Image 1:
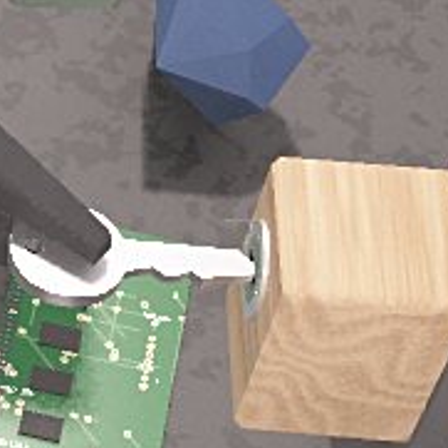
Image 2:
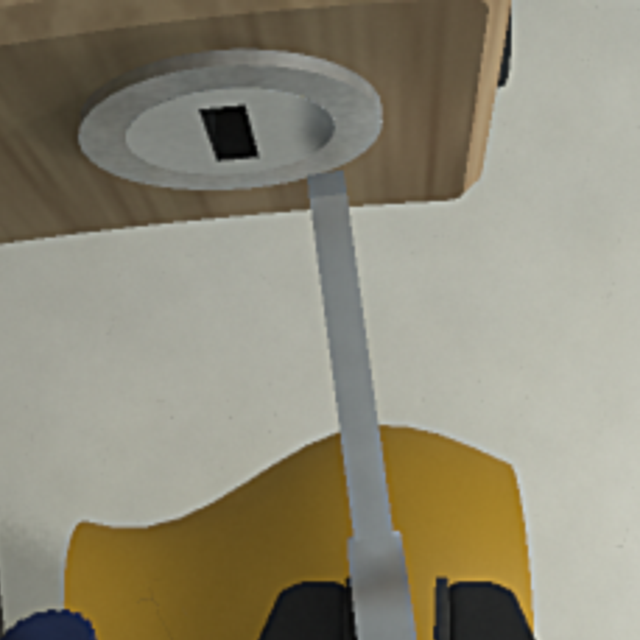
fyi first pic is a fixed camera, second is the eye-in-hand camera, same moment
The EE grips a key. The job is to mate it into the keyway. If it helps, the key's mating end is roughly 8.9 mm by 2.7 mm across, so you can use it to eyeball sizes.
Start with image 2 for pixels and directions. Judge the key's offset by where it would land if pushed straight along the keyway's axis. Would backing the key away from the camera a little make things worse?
Yes

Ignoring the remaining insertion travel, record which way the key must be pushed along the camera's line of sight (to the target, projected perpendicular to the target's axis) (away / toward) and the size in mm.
Toward, 5.6 mm

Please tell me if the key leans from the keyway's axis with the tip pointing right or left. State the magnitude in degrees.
4 degrees left

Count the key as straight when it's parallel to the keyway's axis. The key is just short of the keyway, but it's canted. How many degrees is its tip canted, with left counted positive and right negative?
+4°

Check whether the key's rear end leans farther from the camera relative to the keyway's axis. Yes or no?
Yes

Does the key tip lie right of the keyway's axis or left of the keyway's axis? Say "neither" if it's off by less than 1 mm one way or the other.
Right

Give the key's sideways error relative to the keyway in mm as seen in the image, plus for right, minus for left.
+6.8 mm

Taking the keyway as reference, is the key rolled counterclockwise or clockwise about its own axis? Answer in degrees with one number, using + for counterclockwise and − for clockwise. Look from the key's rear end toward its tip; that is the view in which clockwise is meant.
0

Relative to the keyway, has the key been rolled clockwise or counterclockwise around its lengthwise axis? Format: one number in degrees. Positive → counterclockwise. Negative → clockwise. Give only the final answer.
0
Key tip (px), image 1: [252, 272]
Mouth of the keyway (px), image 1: [252, 269]
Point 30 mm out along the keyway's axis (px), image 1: [111, 257]
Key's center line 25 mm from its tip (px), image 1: [134, 261]
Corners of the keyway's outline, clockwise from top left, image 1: [252, 247], [255, 282], [251, 291], [249, 256]
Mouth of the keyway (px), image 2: [230, 133]
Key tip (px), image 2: [326, 178]
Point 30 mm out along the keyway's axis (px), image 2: [251, 549]
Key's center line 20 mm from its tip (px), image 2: [360, 436]
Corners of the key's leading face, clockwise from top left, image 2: [307, 175], [343, 170], [344, 182], [309, 187]
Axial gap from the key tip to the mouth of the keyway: 1.7 mm
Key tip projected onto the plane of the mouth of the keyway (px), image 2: [324, 158]
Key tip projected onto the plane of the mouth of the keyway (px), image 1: [260, 273]

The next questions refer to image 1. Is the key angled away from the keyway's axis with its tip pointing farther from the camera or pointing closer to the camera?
Farther

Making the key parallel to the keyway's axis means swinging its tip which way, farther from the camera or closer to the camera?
Closer
